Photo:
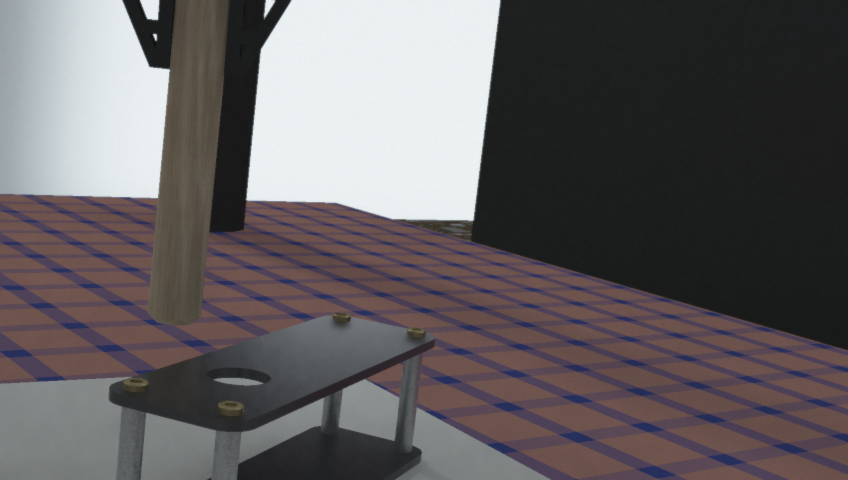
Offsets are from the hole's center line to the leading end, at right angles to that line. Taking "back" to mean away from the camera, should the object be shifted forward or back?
forward
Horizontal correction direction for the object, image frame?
right
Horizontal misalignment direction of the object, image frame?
left
